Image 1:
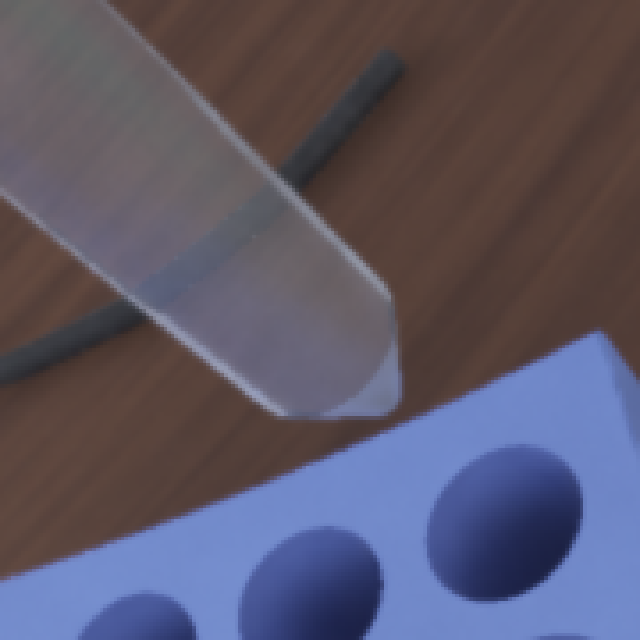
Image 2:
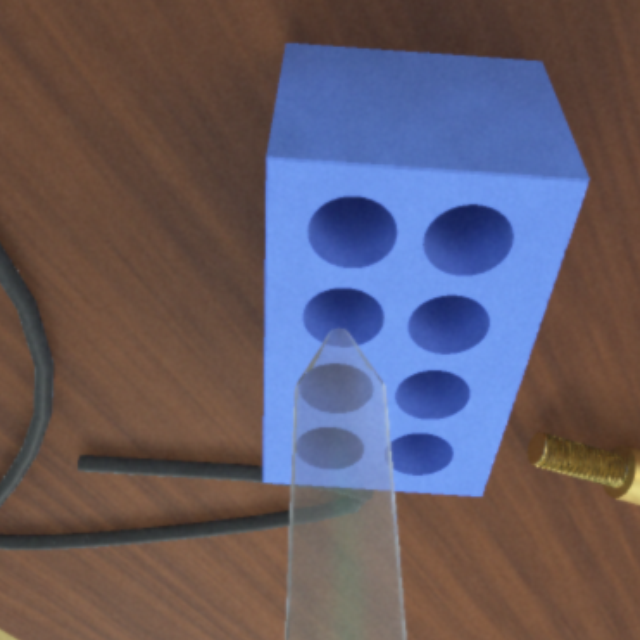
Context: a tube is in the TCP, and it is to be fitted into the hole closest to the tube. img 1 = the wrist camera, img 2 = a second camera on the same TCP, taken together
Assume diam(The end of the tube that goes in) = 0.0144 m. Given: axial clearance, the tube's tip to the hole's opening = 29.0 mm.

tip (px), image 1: [382, 397]
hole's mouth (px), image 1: [503, 522]
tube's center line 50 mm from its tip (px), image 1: [67, 112]
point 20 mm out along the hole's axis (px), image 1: [427, 452]
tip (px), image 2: [338, 335]
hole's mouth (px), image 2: [352, 233]
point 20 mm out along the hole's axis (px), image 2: [351, 301]
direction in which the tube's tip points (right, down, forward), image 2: [0.00, -0.67, 0.75]
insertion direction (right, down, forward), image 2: [0.04, -0.67, 0.75]
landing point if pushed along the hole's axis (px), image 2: [341, 233]
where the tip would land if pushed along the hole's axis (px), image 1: [498, 506]
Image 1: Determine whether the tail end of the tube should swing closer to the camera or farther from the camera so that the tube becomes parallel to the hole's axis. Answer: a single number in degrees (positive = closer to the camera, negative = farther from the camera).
-2
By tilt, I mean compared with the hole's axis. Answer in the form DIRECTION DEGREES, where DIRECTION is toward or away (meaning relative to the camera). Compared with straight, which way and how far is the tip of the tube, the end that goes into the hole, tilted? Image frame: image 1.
away 2
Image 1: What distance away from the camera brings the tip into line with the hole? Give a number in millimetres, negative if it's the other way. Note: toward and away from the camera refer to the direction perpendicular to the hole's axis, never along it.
-2
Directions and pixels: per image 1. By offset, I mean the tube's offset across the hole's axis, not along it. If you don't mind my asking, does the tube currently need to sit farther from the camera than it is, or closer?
closer
